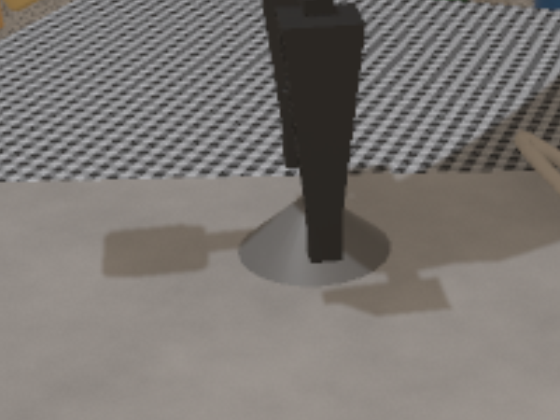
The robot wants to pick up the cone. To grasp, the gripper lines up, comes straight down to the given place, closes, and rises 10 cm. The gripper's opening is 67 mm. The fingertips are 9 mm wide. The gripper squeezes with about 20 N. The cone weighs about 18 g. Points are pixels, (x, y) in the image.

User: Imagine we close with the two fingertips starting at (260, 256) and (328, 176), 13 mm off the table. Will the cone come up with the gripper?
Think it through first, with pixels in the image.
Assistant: Way in: clear.
The fingers overlap it by 9 mm from their tips.
They meet a corner or a slope.
That's too steep for friction to hold.
Answer: No.
